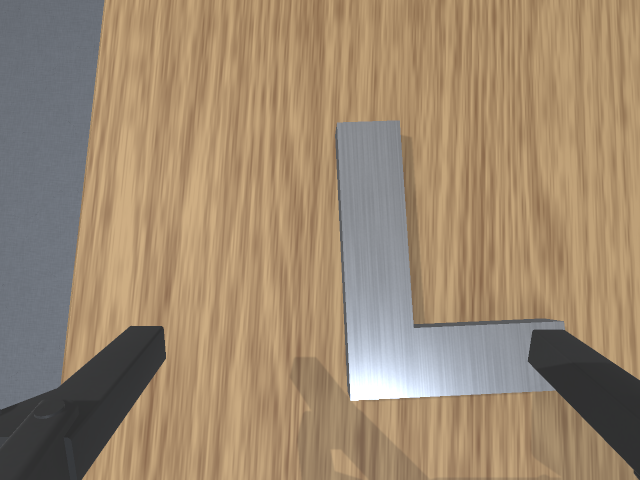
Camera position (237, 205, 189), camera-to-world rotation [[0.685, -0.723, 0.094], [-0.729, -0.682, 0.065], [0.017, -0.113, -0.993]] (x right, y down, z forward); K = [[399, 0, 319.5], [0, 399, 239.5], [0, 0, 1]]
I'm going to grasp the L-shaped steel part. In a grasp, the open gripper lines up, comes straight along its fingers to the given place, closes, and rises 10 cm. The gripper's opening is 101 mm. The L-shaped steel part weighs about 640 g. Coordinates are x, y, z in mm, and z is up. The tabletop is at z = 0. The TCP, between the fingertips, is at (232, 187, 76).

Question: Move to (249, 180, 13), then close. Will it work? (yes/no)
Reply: yes
